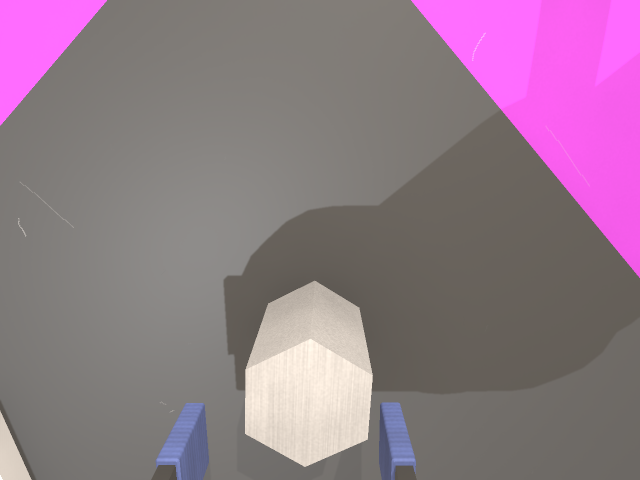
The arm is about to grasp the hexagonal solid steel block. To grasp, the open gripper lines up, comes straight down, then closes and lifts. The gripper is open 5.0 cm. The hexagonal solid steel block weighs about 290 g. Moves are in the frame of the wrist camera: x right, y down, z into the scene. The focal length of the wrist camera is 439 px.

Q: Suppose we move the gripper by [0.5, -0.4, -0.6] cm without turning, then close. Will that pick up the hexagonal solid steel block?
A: Yes
